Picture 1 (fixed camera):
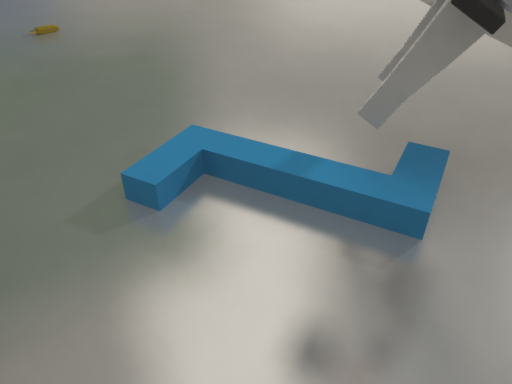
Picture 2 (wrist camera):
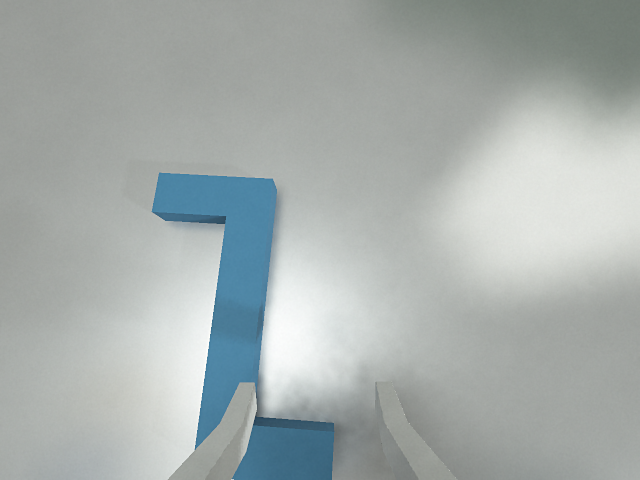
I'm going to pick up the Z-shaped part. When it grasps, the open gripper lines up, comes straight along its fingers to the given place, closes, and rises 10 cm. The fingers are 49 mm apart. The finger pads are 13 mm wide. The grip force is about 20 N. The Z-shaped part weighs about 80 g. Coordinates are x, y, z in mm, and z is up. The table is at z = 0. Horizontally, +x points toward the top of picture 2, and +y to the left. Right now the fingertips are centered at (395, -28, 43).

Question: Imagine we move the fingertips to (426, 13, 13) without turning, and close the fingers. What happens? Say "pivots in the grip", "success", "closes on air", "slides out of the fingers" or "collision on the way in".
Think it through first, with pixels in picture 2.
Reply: Open fingertips: (190, 318) and (285, 317)
Their height above the table: 13 mm
Way in: clear.
The fingers overlap it by 8 mm from their tips.
Width at the pads: 23 mm
Once gripped, the pads press on it head-on.
Weight: about 80 g
Center of mass: (239, 313)
The pads can hold that.
Answer: success

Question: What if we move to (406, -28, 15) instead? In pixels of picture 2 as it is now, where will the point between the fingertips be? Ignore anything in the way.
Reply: (317, 359)
